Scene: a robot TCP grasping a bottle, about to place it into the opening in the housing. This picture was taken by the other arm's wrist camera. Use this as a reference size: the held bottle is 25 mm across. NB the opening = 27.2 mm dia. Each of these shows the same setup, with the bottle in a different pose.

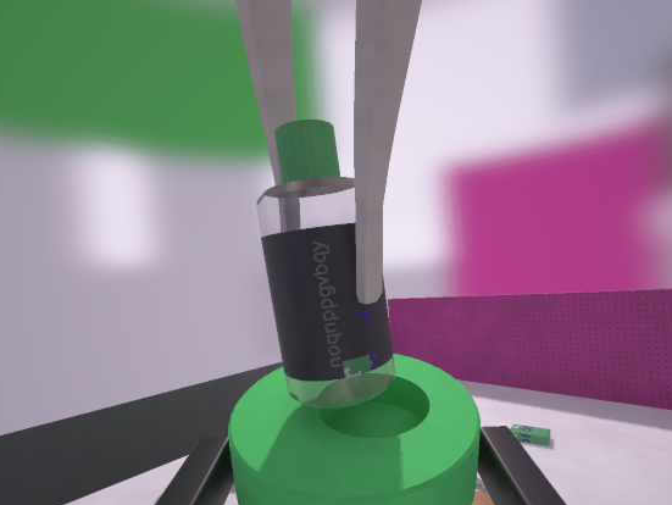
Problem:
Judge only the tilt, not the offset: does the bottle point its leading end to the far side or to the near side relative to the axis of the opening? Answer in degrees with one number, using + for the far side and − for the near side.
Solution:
-8
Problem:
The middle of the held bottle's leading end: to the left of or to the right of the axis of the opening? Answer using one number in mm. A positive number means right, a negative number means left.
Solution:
-6.8
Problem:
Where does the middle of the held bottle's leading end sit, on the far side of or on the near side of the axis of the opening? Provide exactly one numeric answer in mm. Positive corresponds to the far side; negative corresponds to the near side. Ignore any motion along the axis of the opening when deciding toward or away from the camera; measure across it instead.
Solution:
-1.4
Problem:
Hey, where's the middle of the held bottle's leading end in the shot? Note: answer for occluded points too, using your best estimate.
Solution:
(343, 387)
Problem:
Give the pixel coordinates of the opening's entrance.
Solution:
(372, 400)
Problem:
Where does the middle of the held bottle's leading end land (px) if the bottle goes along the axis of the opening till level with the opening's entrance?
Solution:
(343, 404)

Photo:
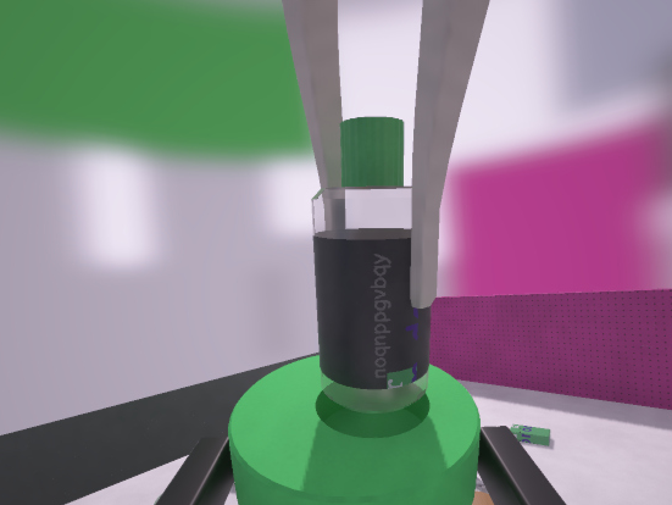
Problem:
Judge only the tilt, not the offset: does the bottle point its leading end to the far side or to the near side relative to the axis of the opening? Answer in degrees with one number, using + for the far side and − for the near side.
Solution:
0
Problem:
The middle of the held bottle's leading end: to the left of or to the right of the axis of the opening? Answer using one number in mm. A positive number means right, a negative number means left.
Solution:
+0.5
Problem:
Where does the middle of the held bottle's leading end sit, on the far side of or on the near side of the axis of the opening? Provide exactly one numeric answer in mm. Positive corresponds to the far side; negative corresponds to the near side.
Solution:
-0.3
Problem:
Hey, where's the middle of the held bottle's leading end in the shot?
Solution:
(374, 387)
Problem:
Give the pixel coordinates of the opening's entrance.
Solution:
(372, 400)
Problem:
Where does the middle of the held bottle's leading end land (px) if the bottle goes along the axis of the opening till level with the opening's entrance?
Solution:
(374, 401)

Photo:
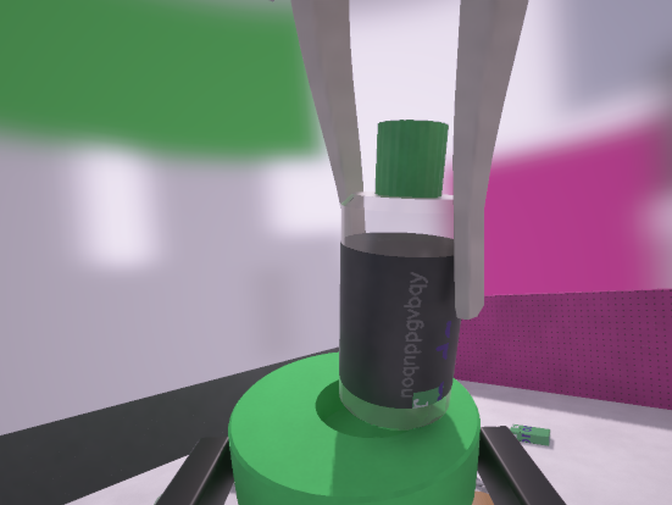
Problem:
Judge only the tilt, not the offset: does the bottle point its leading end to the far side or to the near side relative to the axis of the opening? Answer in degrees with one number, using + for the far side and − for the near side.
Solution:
+4
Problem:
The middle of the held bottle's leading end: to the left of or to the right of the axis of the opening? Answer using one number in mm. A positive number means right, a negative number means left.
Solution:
+4.9
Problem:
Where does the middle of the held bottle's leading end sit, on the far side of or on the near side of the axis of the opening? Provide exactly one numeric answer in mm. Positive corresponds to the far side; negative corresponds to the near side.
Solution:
-2.7
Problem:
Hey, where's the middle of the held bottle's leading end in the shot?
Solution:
(393, 398)
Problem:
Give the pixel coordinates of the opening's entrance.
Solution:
(372, 400)
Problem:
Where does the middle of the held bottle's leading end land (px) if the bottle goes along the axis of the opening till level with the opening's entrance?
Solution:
(393, 407)

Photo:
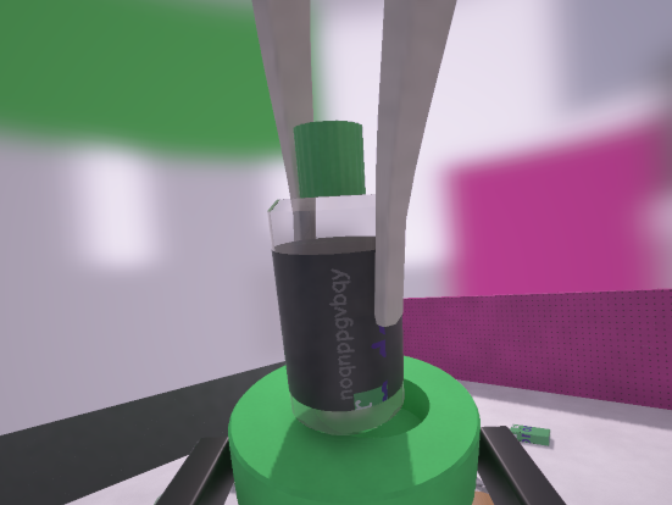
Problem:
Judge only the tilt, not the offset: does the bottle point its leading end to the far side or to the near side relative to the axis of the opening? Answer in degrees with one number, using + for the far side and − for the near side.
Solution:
+1
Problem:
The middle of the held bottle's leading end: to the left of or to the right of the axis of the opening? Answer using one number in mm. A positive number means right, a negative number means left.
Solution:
-5.6
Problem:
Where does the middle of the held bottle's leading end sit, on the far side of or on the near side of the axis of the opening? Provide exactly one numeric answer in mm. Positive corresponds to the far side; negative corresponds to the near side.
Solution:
-4.8
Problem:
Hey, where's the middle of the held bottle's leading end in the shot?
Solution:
(348, 404)
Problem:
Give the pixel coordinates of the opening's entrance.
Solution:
(372, 400)
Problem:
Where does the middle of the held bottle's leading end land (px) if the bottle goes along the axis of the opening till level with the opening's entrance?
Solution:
(348, 413)

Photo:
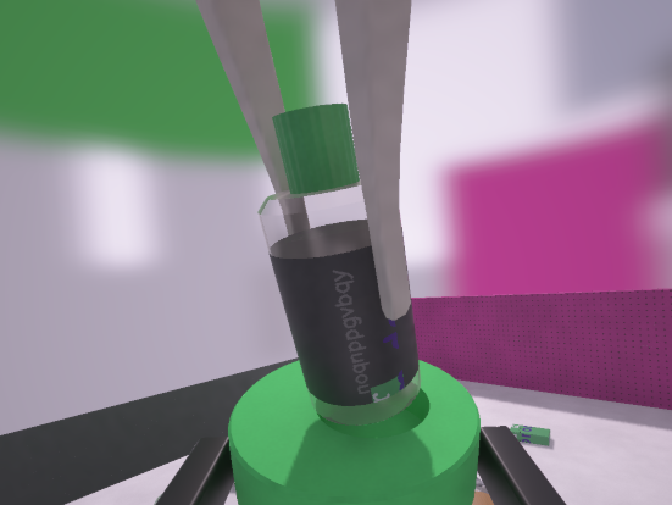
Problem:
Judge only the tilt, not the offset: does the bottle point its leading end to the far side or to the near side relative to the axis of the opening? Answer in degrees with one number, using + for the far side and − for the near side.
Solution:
+8
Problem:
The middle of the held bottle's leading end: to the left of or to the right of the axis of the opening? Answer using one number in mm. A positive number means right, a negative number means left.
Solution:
-1.3
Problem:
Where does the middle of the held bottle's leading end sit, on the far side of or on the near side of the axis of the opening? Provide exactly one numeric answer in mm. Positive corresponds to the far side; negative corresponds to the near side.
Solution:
-3.5
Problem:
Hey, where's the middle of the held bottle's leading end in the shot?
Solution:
(366, 390)
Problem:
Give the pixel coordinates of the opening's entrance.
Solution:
(372, 400)
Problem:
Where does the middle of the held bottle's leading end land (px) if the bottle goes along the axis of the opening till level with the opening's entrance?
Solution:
(366, 409)

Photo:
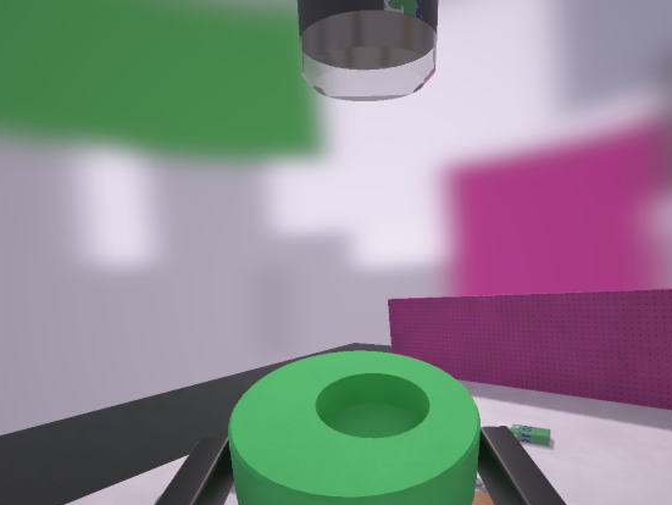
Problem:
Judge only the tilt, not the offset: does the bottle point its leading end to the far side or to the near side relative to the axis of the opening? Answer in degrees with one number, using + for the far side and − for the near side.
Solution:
0
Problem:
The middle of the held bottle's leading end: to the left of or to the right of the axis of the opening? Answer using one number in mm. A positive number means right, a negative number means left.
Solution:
0.0
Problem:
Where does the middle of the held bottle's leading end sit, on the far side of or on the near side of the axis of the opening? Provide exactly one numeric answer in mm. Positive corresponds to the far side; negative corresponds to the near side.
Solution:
0.0
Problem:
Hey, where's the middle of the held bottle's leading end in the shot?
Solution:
(368, 86)
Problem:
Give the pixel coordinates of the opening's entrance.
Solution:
(372, 400)
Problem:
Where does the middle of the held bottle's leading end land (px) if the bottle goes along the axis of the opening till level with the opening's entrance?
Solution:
(372, 400)
